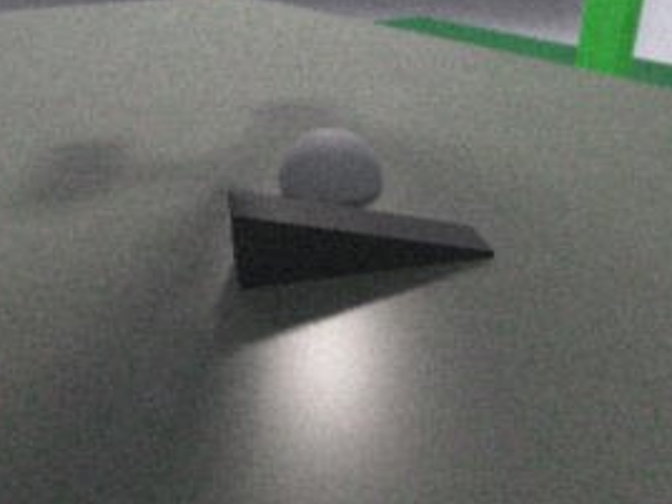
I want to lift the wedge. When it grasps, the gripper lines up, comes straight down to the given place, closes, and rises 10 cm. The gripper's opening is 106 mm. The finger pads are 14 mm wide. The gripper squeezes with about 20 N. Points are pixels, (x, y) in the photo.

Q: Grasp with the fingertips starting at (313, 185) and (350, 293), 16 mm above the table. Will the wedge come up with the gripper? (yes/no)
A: yes
